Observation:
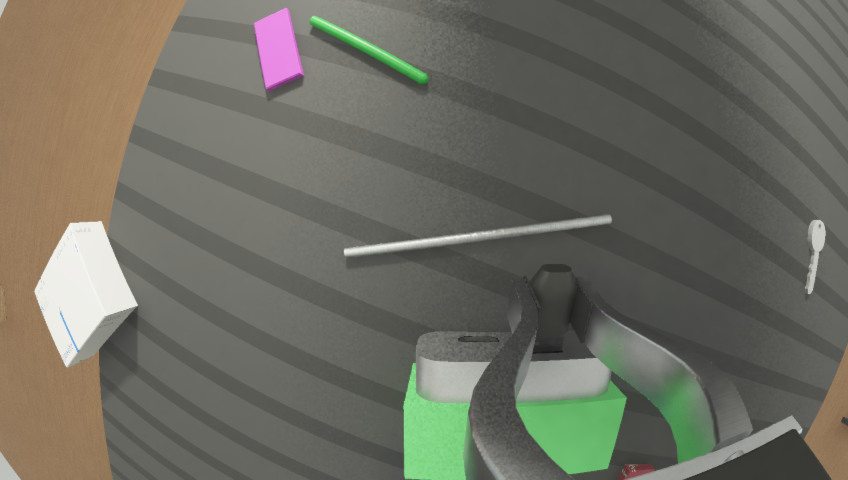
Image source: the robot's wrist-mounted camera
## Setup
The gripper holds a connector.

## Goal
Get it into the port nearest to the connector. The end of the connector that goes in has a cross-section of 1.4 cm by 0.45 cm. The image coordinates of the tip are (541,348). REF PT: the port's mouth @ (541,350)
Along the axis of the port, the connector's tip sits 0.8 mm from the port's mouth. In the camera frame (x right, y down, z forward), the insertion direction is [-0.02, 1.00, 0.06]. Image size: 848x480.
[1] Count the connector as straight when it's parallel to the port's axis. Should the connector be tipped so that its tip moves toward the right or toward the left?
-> Its tip should move toward the right.
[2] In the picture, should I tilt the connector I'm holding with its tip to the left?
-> No
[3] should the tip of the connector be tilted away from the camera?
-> no
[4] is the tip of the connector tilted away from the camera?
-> yes
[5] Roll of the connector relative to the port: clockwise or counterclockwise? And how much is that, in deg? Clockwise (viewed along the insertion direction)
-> 0 deg
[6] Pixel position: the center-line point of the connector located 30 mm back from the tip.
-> (555,276)
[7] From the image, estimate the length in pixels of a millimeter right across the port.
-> 2.7
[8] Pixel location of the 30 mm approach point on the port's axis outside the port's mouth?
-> (547,269)
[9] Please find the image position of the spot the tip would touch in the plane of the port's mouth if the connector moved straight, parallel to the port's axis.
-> (541,350)
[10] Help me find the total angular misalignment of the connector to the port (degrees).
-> 19 deg
